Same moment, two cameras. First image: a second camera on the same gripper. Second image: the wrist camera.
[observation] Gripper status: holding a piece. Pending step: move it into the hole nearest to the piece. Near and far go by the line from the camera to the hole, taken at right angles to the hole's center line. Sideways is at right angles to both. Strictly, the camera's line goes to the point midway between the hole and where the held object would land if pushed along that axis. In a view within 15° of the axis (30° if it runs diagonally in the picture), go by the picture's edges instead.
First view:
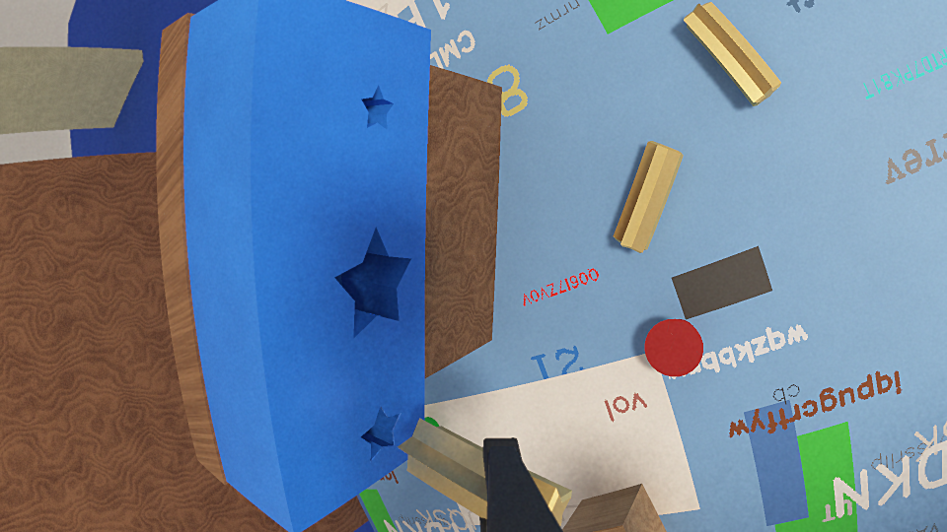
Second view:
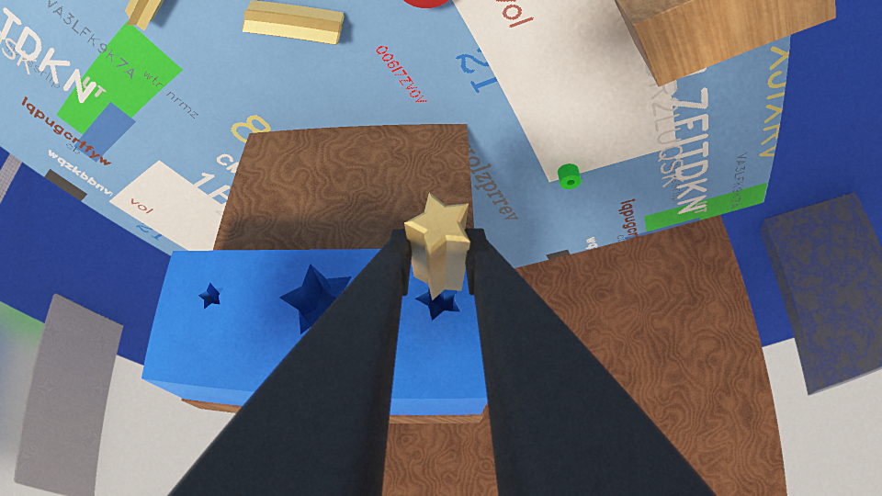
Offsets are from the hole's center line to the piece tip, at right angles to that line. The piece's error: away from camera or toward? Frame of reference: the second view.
Away from the camera.
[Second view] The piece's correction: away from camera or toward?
Toward the camera.
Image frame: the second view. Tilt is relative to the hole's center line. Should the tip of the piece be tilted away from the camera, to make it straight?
No
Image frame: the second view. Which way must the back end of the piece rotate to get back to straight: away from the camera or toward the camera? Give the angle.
Away from the camera, 10°
